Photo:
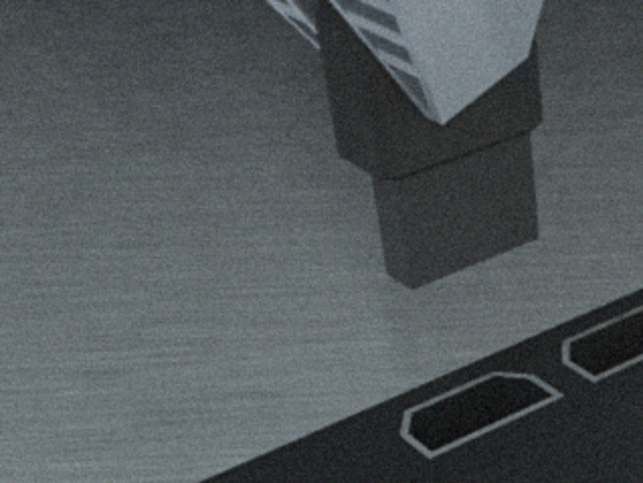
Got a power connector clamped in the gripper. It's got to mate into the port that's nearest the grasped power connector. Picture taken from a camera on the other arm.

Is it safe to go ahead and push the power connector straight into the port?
Yes. It's lined up and straight, so push it straight in.
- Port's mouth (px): x=473, y=408
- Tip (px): x=456, y=252
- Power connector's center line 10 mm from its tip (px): x=446, y=175
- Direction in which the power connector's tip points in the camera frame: [0.06, 0.79, 0.61]
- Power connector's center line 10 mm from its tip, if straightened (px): x=446, y=175
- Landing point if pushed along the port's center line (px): x=475, y=408
